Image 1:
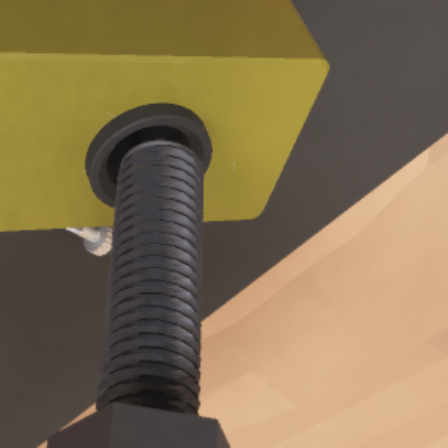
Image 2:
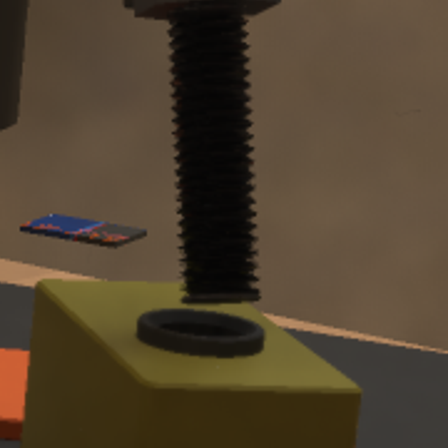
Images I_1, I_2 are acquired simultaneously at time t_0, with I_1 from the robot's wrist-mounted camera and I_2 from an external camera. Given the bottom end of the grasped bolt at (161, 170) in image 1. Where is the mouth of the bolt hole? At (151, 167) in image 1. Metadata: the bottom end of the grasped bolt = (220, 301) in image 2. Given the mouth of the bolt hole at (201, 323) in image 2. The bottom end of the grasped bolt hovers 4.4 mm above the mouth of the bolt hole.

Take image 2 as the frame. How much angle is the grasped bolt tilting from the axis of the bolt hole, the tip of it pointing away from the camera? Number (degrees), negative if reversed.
-17
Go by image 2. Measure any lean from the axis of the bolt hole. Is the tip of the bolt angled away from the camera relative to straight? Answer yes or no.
no
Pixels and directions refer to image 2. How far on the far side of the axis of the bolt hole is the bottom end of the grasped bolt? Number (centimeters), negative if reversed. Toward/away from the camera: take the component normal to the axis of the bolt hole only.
+0.15
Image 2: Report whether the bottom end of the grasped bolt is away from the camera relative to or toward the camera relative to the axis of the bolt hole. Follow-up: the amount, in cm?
away, 0.15 cm
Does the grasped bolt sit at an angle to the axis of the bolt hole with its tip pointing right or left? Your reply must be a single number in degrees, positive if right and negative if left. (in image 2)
+8
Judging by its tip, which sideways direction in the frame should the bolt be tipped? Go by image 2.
Left
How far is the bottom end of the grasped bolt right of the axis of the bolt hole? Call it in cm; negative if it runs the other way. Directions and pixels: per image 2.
+0.32
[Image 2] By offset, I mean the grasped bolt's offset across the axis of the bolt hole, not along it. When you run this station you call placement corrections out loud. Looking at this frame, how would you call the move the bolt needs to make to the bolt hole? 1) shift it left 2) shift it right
1
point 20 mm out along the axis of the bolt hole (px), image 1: (182, 246)
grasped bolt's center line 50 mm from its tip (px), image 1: (148, 402)
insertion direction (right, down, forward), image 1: [-0.26, -0.81, 0.52]
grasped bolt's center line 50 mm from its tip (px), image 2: (208, 51)
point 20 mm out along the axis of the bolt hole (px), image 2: (211, 224)
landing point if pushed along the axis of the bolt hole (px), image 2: (218, 323)
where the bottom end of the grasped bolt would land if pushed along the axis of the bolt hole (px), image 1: (154, 153)
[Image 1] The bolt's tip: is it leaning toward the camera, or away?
away
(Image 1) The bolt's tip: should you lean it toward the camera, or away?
toward
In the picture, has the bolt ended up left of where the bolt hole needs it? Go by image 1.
No
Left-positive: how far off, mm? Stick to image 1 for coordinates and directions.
-1.4 mm
